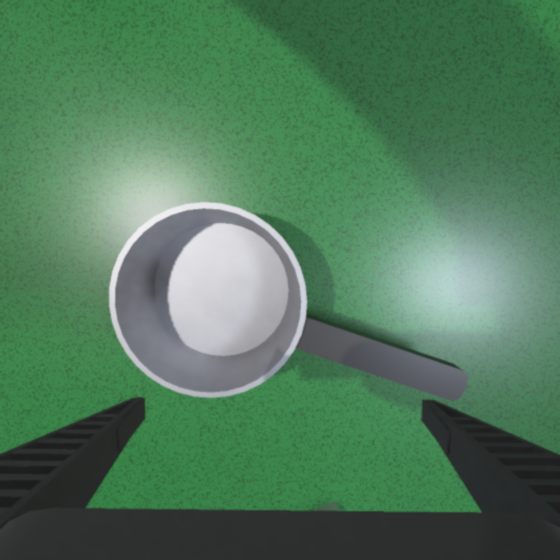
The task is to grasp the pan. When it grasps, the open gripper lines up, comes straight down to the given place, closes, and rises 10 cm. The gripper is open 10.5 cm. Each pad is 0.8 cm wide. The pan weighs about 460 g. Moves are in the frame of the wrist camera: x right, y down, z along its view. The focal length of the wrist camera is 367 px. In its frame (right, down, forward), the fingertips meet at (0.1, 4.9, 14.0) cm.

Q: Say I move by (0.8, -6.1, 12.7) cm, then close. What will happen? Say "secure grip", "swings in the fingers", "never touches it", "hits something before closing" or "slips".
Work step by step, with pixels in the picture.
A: Open fingertips: (220, 262) and (365, 263)
Their height above the table: 2.0 cm
Way in: clear.
The fingers overlap it by 3.6 cm from their tips.
Width at the pads: 1.2 cm
Once gripped, the pads press on it about 20° from head-on.
Weight: about 460 g
Center of mass: (228, 298), 5.2 cm horizontally from the middle of where it's gripped
That's more twist than the pads can resist.
Answer: swings in the fingers

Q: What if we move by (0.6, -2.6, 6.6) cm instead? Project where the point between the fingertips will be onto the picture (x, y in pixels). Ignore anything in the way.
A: (292, 321)

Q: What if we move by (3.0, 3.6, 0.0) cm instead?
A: (361, 502)

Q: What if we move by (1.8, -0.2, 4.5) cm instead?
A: (317, 372)

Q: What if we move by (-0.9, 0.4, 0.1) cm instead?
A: (259, 417)

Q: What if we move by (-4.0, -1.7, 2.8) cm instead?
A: (195, 350)

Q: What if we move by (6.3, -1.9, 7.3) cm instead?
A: (390, 331)

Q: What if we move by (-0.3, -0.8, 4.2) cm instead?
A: (276, 362)

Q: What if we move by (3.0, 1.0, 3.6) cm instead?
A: (345, 402)
